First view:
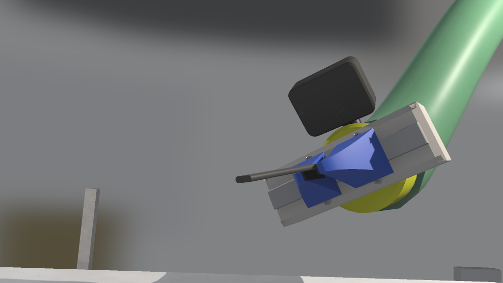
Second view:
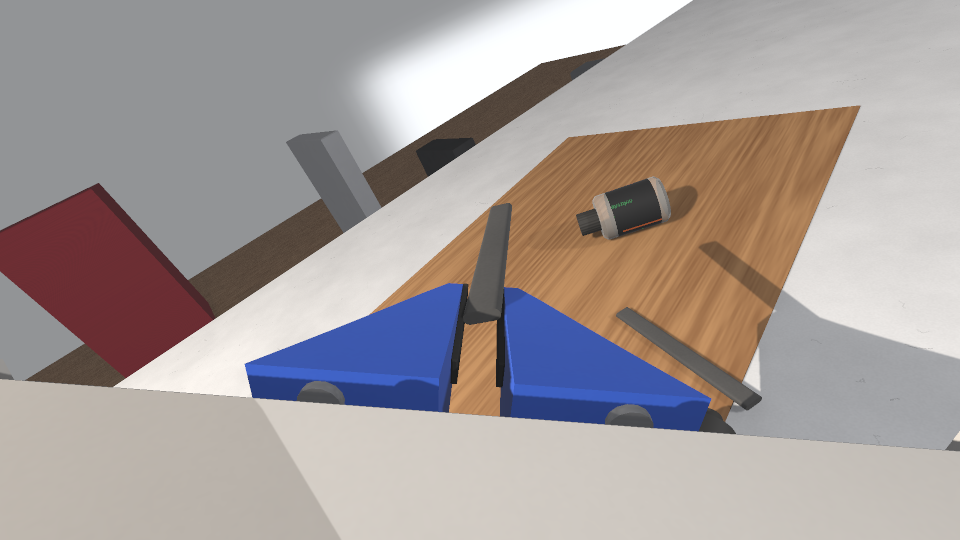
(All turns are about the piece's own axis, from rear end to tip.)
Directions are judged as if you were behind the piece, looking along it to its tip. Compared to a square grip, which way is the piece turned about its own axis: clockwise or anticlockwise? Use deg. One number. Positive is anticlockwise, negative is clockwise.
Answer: 18
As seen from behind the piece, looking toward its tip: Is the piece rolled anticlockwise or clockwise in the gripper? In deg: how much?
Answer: anticlockwise, 18°
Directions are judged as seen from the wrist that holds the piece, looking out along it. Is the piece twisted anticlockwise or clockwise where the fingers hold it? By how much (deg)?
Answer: anticlockwise, 18°
